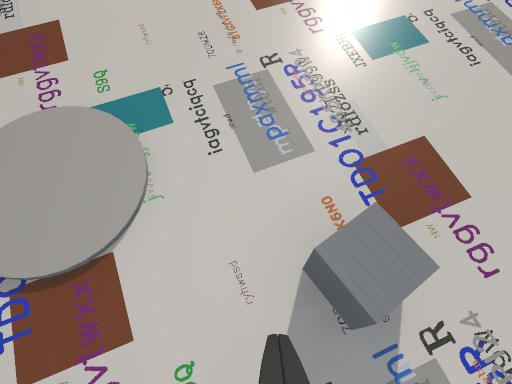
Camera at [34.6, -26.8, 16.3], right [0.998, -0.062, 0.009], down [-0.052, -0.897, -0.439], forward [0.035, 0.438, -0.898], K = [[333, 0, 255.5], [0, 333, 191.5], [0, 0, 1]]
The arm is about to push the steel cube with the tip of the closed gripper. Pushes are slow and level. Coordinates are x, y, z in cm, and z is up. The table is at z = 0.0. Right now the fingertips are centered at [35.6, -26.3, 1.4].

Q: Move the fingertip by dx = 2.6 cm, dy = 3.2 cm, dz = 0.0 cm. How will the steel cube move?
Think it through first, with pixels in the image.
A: The push goes from [277, 339] to [328, 258].
In the image, it goes mostly up.
The center of mass is at [363, 268].
The push's line passes left of the center of mass.
Pushing up, left of the center of mass, turns it clockwise.
Answer: It slides, and turns clockwise by about 20° (seen from above).
